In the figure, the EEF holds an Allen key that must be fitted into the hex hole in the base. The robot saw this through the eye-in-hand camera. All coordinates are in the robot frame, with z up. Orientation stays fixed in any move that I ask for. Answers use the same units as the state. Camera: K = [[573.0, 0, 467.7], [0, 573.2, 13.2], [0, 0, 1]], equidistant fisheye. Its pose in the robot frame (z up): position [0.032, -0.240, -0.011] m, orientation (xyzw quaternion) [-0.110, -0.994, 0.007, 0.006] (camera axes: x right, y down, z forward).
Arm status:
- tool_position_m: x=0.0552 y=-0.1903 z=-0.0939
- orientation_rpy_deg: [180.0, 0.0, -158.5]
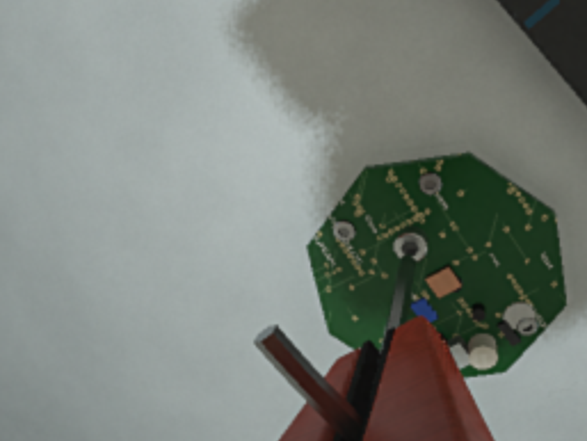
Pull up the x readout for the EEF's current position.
0.0552 m

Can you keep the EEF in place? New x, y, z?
x=0.0552 y=-0.1903 z=-0.0939
